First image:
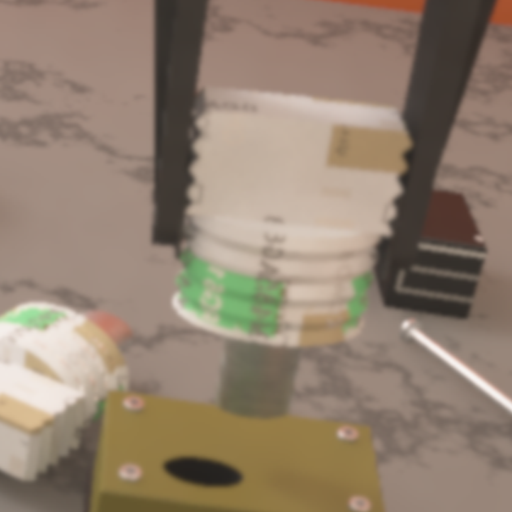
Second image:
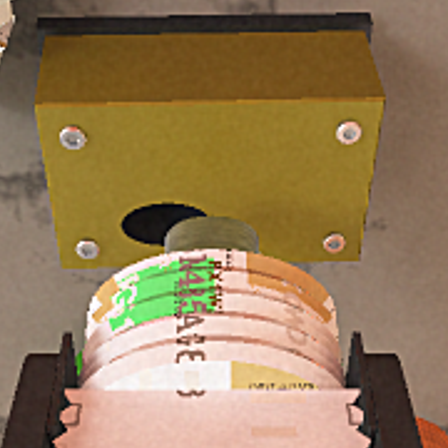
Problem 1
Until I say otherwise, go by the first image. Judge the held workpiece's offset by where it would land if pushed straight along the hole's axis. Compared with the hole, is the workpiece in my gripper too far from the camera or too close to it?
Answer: It's too far from the camera.
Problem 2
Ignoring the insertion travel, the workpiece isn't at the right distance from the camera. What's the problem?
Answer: It's too far from the camera.
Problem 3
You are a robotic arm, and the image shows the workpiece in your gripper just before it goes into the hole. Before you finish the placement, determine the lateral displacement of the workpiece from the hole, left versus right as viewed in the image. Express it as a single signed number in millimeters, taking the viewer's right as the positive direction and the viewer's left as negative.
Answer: +6 mm
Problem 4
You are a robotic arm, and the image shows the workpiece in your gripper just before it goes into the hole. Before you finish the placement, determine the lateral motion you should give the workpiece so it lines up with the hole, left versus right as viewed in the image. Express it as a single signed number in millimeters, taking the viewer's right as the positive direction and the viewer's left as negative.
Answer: -6 mm
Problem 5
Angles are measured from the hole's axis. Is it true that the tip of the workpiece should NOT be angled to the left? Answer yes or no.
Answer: no
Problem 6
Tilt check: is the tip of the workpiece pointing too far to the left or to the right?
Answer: right
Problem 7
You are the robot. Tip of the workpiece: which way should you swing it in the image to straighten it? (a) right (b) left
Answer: b
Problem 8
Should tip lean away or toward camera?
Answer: away
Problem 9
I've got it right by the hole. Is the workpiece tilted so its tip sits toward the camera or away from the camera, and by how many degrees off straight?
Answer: Tip toward the camera, 4°
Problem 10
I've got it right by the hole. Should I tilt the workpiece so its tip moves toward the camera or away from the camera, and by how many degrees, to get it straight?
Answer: Tip away from the camera, 4°
